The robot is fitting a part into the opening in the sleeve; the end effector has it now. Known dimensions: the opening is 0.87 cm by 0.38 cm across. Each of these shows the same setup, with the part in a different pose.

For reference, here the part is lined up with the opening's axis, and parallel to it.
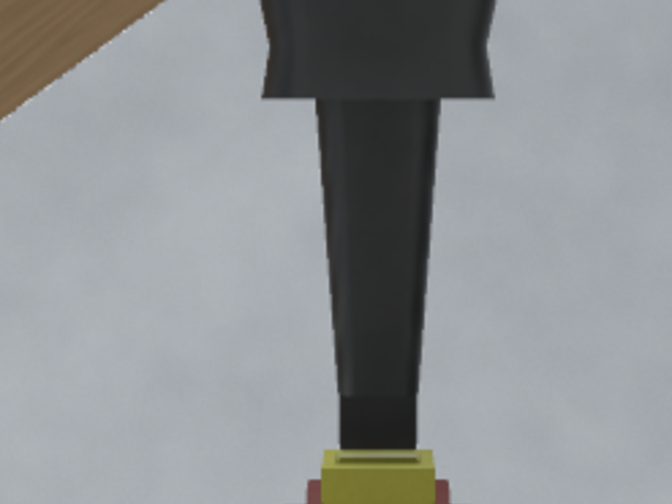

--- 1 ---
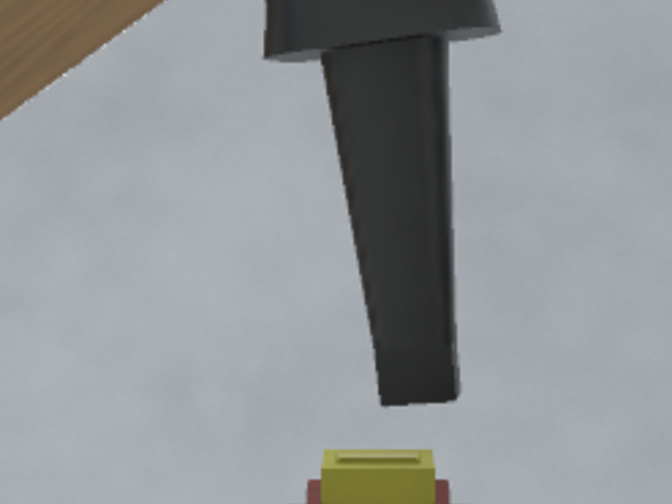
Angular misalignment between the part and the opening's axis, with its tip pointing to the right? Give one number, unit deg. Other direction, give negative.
6.6
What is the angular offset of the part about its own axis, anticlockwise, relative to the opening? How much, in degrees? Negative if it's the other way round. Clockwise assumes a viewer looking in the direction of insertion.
-11.6
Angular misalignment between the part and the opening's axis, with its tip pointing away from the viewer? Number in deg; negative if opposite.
-1.7
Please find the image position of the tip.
[421, 401]
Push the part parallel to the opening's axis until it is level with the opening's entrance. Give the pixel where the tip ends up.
[420, 459]

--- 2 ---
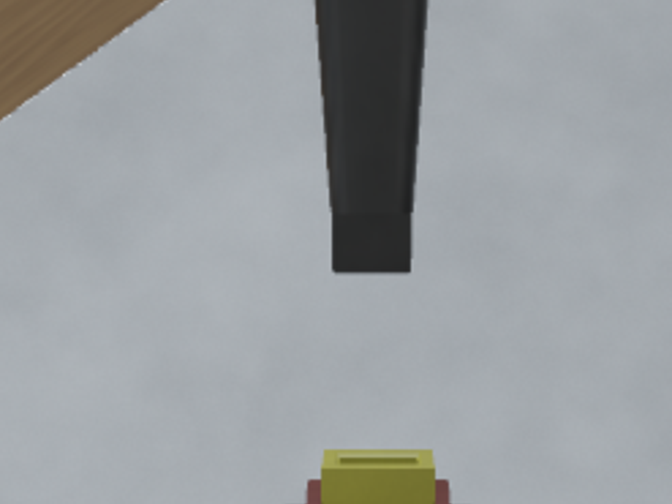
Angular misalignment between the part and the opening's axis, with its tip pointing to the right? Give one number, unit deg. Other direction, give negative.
0.0
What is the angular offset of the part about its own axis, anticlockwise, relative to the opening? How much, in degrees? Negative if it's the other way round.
-1.5
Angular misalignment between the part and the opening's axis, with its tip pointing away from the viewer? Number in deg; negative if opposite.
0.0
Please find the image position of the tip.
[372, 271]
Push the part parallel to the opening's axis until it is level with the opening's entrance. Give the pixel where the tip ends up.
[372, 448]

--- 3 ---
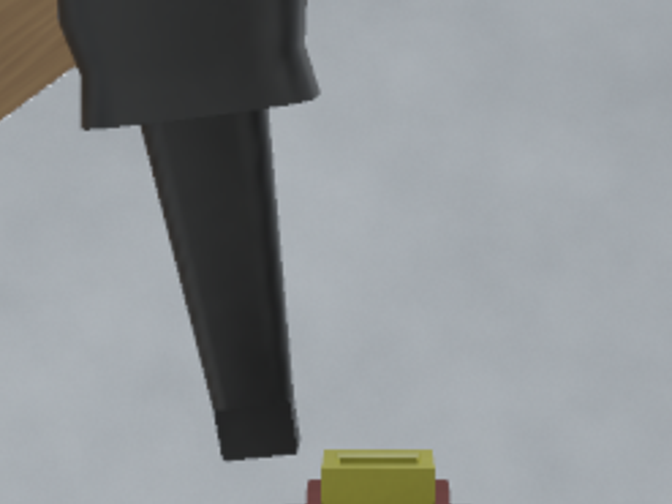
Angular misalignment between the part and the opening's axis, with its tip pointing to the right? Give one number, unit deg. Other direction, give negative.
7.0
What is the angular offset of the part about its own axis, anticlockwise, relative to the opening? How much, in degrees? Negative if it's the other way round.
-1.8
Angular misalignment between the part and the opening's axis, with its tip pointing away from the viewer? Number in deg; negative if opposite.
3.8
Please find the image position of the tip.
[262, 452]
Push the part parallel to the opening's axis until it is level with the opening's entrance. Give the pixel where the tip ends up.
[262, 459]

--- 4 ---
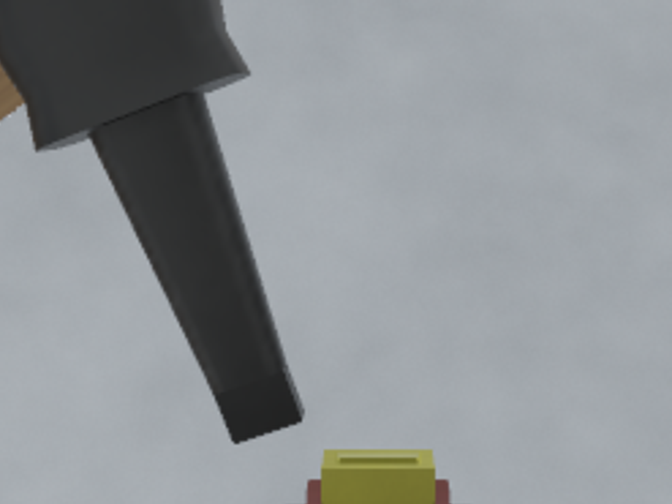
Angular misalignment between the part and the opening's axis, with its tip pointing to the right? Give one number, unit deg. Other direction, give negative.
19.2
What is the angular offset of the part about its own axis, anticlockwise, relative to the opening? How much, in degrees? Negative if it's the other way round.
-2.0
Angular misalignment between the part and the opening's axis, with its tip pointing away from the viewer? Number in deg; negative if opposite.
-1.4
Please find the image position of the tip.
[270, 429]
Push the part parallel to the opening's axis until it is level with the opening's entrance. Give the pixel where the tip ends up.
[270, 447]
